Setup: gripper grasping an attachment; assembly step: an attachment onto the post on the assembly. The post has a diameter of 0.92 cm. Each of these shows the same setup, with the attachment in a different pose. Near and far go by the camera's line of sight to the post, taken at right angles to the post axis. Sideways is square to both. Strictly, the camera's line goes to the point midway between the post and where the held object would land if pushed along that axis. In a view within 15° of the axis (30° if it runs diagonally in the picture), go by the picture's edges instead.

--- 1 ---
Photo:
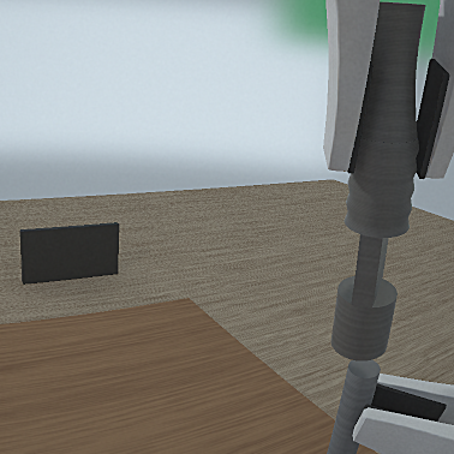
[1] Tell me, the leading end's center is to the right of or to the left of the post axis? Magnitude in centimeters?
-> 0.30 cm left

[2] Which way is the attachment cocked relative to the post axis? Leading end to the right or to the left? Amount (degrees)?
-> 2° right

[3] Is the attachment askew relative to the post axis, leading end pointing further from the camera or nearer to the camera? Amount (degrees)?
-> 2° further

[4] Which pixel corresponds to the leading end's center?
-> (359, 343)

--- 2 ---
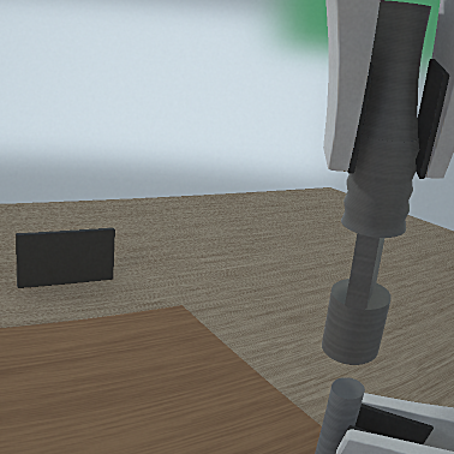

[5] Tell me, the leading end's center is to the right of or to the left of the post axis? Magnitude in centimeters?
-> 0.21 cm left

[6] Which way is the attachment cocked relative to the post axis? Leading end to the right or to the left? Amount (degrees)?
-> 0°

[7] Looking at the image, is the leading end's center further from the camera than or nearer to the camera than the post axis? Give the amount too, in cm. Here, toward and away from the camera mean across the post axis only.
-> 0.37 cm further

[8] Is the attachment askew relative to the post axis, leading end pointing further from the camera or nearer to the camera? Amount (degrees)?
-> 0°

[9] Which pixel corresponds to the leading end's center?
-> (349, 348)

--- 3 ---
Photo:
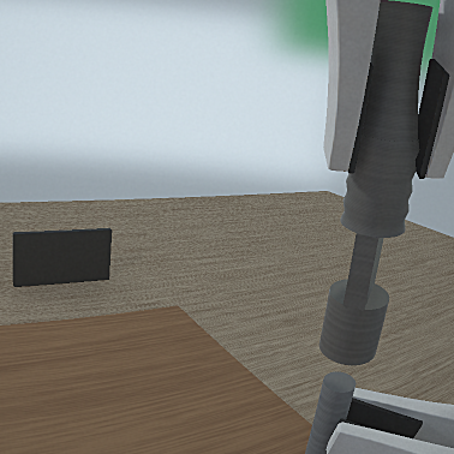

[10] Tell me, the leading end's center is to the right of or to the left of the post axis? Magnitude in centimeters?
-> 0.01 cm left

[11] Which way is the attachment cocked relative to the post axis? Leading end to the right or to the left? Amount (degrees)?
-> 0°

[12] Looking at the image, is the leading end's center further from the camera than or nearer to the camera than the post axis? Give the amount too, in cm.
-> 0.01 cm nearer

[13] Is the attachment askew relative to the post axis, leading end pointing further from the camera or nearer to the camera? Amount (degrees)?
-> 0°

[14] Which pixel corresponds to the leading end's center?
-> (347, 348)

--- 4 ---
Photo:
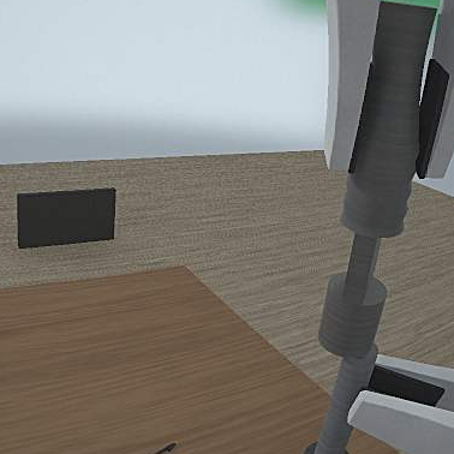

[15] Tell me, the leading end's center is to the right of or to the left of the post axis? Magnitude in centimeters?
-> 0.50 cm left

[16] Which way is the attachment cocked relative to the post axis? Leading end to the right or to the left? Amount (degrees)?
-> 0°

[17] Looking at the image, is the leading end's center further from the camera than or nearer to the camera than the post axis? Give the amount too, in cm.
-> 0.18 cm further

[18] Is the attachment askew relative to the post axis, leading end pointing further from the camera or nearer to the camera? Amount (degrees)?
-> 0°

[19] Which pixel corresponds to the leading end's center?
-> (345, 339)

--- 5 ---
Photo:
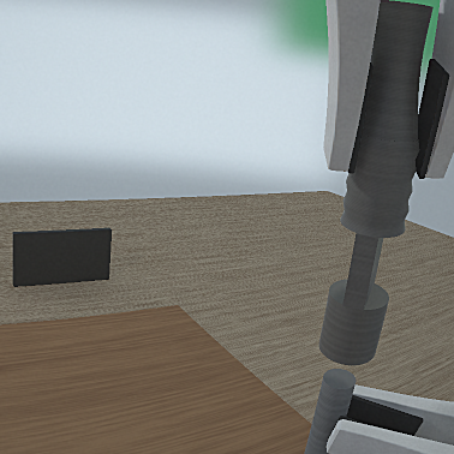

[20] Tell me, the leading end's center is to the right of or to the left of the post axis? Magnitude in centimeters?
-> 0.00 cm

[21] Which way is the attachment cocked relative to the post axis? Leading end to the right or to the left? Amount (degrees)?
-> 0°

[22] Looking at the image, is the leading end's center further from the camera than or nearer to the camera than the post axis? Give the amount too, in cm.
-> 0.00 cm

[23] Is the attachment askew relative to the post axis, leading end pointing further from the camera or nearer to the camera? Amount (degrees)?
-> 0°

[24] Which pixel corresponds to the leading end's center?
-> (347, 348)

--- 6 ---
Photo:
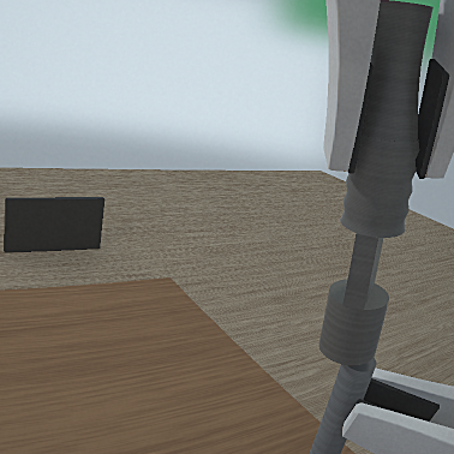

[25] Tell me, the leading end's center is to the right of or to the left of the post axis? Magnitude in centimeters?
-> 0.43 cm left

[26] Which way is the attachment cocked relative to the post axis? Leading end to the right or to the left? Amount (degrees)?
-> 4° right

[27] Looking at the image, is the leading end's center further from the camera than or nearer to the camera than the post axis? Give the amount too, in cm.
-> 0.02 cm further

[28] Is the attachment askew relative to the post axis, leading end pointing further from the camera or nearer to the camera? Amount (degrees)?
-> 1° nearer

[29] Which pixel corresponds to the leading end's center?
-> (347, 348)

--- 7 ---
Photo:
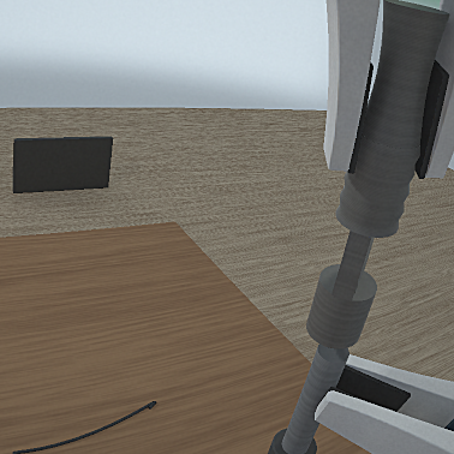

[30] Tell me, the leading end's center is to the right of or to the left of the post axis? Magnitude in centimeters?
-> 0.22 cm left

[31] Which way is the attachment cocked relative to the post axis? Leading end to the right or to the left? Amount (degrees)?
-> 1° right

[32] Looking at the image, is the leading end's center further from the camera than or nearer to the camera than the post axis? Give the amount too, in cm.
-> 0.22 cm further

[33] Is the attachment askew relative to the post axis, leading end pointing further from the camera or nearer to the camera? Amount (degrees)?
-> 1° nearer

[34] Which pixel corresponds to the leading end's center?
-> (333, 330)

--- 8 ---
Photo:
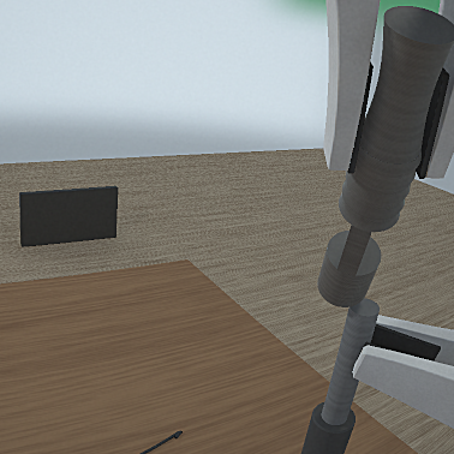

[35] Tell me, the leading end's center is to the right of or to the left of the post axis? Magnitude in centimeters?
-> 0.80 cm left

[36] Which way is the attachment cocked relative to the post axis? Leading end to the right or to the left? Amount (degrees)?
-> 5° left

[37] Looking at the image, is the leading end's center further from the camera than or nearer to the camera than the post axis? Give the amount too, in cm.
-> 0.31 cm further

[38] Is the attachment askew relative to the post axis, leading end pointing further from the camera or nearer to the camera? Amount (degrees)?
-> 23° further

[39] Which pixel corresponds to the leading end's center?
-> (342, 285)
